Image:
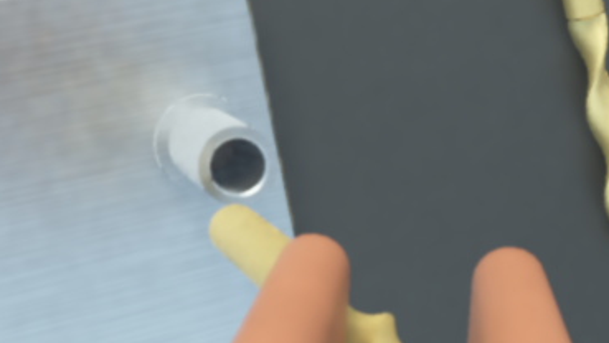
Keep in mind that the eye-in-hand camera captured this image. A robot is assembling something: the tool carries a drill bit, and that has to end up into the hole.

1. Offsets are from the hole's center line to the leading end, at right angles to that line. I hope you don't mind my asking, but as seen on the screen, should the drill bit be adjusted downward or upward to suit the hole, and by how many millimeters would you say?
Upward, 7 mm

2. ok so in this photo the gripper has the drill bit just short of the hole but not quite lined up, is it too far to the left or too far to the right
too far to the left

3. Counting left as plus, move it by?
-4 mm

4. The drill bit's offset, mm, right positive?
-4 mm
